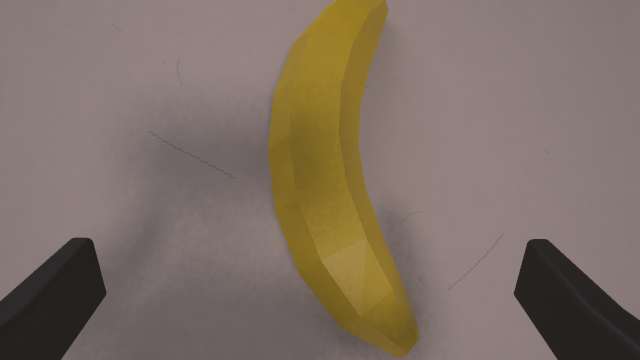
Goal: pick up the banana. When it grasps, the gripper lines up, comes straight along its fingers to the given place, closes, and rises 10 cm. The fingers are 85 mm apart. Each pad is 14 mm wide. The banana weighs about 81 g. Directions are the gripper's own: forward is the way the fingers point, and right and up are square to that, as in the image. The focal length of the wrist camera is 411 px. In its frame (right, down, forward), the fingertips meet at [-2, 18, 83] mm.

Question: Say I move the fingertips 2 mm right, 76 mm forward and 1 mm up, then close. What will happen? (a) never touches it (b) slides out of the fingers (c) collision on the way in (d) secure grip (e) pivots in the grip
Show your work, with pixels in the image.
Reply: Open fingertips: [201, 138] and [431, 140]
Their height above the table: 16 mm
Way in: clear.
The fingers overlap it by 23 mm from their tips.
Width at the pads: 33 mm
Once gripped, the pads press on it about 5° from head-on.
Weight: about 81 g
Center of mass: [332, 149]
The pads can hold that.
Answer: d
